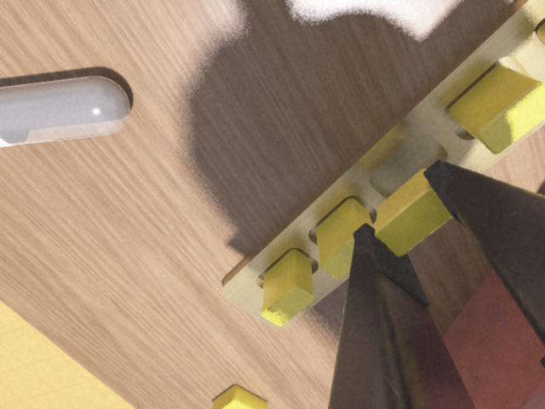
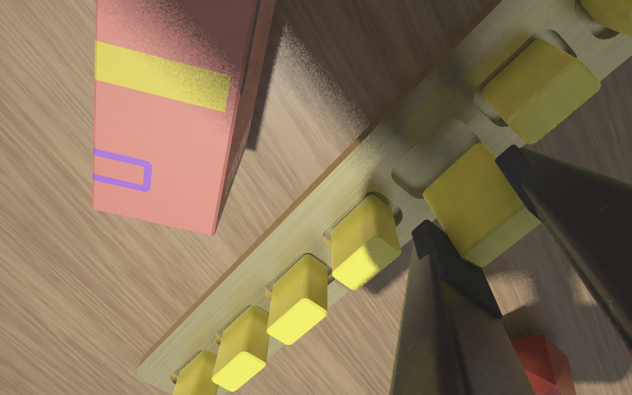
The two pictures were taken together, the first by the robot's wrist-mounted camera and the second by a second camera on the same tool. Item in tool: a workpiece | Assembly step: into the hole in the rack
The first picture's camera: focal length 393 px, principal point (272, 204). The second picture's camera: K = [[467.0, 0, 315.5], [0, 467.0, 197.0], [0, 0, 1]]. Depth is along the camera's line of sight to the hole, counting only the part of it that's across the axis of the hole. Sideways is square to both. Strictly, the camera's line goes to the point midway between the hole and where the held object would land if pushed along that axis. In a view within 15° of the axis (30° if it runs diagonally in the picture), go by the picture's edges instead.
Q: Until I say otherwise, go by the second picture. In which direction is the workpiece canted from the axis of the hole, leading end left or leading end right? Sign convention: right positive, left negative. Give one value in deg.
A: -7

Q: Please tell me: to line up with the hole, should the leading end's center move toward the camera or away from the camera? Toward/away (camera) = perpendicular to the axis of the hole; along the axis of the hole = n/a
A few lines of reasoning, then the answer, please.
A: The second picture: leading end at (458, 174), hole at (435, 160)
The first picture: leading end at (410, 198), hole at (407, 169)
Let g be the gap along the axis, d the offset away from the second picture's camera, and s the offset to the right in the second picture
s ≈ 3.9 mm
In the second picture it looks 5.8 mm out along the axis: 0.49 g + 0.87 d - 0.02 s = 5.8
In the first picture it looks 8.5 mm out along the axis: 0.51 g - 0.85 d - 0.11 s = 8.5
Solving: g = 14.8 mm, d = -1.6 mm
Final answer: away

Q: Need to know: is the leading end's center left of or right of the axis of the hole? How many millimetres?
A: right, 3.9 mm

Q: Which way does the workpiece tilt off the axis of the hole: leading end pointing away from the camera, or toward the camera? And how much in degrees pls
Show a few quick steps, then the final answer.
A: If it were straight, the workpiece would be seen about 32° from end-on
It's seen about 50° from end-on
Its back end leans 50 - 32 = 18° away from the camera, so its leading end points toward the camera
Final answer: toward, 18°
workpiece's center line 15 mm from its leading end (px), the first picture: (412, 214)
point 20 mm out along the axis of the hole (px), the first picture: (426, 198)
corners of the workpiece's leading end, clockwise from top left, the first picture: (378, 208), (424, 168), (445, 189), (398, 227)
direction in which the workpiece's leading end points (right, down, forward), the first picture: [0.28, -0.31, 0.91]
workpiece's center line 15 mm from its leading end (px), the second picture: (487, 214)
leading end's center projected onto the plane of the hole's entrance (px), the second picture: (446, 150)
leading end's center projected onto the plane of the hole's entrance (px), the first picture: (398, 177)

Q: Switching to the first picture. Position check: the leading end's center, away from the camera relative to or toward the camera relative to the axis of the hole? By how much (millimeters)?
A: away, 1.2 mm

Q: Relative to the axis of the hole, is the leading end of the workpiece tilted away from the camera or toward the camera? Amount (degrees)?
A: away, 19°

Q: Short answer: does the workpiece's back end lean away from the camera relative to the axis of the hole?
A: no
